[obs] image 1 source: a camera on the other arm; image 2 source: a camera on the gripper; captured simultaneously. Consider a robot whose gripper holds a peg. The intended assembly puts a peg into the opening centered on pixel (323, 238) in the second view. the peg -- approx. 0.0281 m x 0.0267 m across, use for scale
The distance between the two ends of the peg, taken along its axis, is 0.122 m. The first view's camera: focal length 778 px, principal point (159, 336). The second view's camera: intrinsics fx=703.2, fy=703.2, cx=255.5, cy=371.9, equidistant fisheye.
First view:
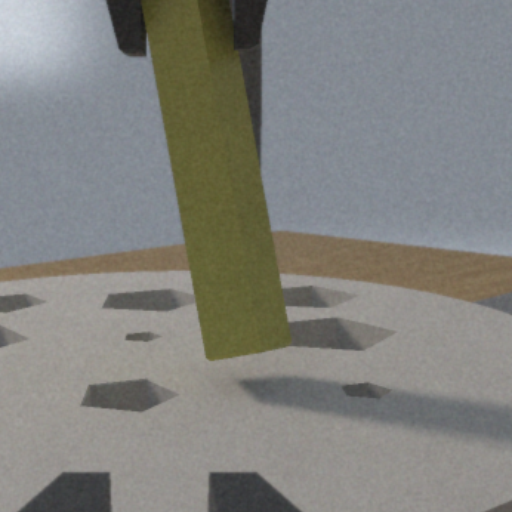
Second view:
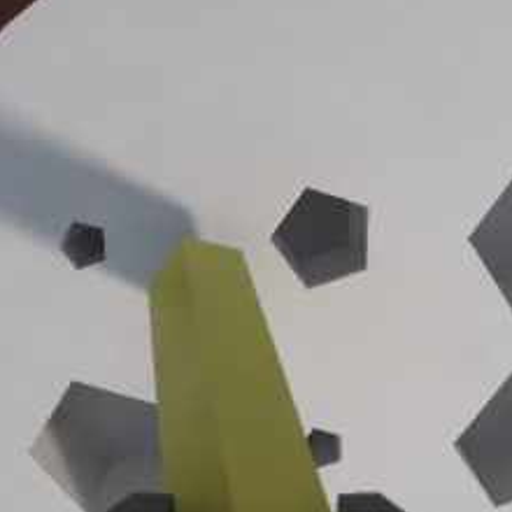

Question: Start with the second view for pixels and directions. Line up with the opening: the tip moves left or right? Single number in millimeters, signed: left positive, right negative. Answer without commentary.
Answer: -35.9
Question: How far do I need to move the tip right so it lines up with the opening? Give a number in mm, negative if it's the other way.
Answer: 35.9
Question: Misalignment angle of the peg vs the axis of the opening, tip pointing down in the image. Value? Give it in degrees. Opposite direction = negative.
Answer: -15
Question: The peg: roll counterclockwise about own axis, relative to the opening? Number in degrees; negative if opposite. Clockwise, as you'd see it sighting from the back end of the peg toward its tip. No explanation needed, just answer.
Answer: -1
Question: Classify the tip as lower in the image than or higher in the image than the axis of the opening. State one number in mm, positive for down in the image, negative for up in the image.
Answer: 10.0
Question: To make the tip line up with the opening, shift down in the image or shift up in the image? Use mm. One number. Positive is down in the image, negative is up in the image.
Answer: -10.0
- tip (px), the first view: (245, 354)
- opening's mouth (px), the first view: (128, 394)
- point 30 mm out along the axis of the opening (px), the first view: (124, 297)
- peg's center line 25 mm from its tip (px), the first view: (230, 275)
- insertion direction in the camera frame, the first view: [0.03, 0.97, 0.25]
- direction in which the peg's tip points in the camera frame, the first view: [0.18, 0.98, -0.02]
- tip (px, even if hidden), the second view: (199, 278)
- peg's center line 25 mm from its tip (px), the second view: (208, 323)
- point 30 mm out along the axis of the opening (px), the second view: (333, 257)
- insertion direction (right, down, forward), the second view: [0.00, -0.35, 0.94]
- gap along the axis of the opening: 9.2 mm
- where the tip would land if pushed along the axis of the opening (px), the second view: (201, 271)
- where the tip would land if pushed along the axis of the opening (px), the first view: (245, 382)
